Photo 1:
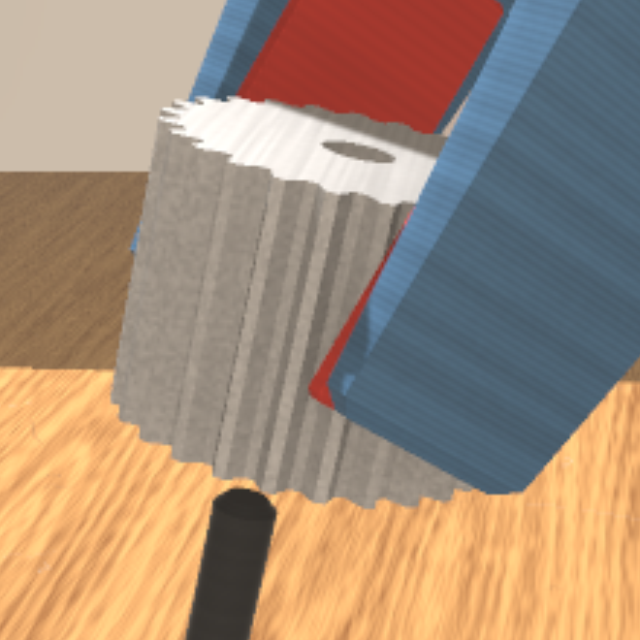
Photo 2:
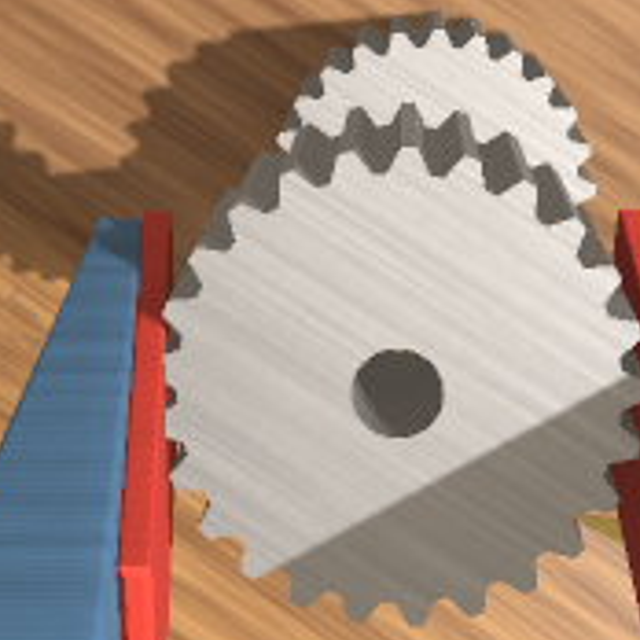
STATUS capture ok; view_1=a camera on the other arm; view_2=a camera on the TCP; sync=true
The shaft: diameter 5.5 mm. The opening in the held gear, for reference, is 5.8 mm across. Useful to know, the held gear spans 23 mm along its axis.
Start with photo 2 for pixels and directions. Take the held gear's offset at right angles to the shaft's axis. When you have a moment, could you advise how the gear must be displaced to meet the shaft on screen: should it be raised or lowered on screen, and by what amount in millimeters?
Raised, 1.6 mm

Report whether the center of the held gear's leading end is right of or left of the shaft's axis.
Left
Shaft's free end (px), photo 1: (247, 496)
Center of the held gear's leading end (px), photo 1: (298, 426)
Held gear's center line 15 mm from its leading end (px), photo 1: (337, 247)
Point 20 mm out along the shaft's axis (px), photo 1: (296, 267)
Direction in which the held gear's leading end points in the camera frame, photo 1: [-0.19, 0.90, 0.40]
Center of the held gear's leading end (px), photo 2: (398, 312)
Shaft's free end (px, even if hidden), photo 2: (437, 269)
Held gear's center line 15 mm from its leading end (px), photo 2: (397, 363)
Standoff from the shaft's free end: 7.7 mm
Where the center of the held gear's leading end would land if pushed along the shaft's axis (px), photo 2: (398, 290)
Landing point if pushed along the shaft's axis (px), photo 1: (279, 512)

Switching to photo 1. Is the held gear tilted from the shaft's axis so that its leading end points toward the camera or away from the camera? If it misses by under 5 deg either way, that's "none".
none

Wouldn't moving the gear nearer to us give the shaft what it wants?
No

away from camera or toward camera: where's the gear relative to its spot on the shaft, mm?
toward camera, 1.7 mm
